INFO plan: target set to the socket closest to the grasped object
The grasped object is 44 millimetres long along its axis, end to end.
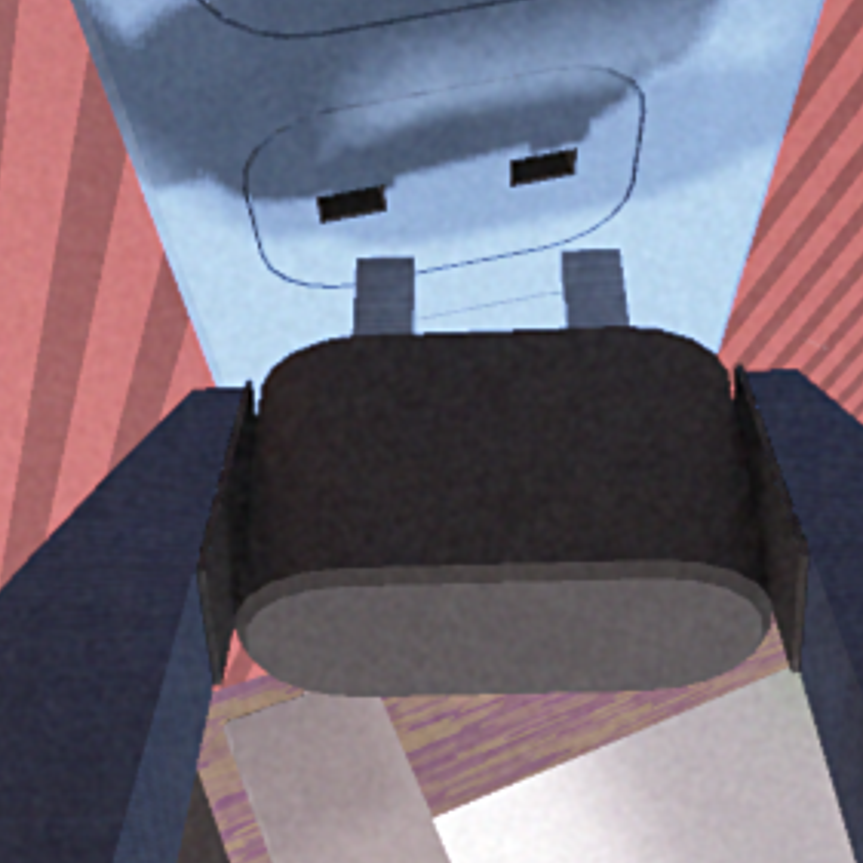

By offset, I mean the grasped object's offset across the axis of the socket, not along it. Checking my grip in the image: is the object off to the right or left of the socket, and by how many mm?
Right, 2 mm
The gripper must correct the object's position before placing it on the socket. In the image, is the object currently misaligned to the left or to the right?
To the right
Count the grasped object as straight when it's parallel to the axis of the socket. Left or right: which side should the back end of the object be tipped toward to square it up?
Right
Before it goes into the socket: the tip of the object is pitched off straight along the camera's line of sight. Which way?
Away from the lens
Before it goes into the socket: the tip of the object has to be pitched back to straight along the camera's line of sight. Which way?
Toward the lens
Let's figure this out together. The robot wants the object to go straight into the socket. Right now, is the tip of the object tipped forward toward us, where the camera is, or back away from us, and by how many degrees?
Back away from us, 12 degrees.
